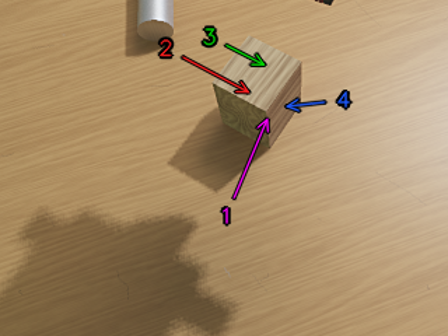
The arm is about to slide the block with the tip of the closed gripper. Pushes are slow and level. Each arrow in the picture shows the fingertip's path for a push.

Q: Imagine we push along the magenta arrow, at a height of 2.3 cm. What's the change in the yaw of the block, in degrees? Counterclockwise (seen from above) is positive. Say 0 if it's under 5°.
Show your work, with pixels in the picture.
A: The push goes from [233, 198] to [267, 119].
In the picture, it goes mostly up.
The center of mass is at [259, 93].
The push's line passes right of the center of mass.
Pushing up, right of the center of mass, turns it counterclockwise.
Answer: 22
